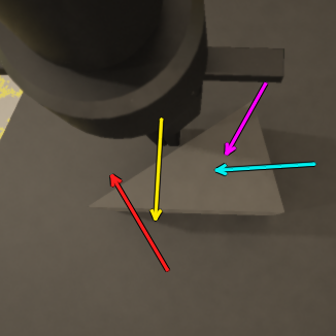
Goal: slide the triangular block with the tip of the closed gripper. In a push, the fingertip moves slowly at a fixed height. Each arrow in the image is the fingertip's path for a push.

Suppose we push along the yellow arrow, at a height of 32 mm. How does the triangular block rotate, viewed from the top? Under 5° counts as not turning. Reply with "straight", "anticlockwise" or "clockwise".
anticlockwise
